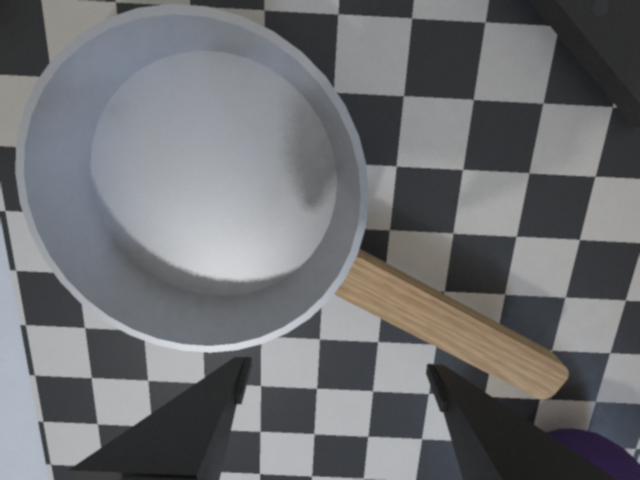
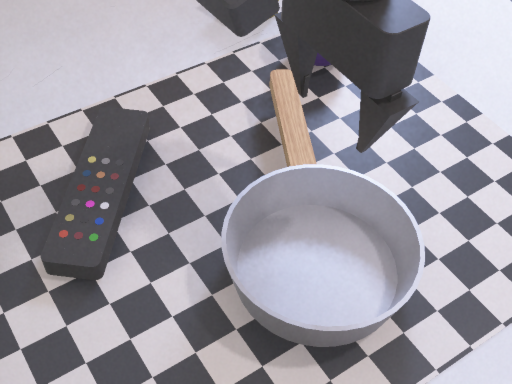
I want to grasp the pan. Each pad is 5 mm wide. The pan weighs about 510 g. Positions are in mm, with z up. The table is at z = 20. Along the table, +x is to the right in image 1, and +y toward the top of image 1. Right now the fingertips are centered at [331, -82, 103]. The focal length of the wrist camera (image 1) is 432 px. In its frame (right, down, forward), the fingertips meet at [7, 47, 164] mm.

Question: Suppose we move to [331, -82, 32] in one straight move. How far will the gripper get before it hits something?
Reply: About 46 mm

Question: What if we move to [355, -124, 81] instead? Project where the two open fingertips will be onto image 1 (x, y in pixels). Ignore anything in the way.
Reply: [318, 413] and [462, 419]

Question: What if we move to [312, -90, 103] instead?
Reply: [205, 379] and [376, 386]

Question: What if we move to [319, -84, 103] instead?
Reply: [222, 367] and [395, 374]

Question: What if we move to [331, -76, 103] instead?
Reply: [251, 348] and [427, 355]
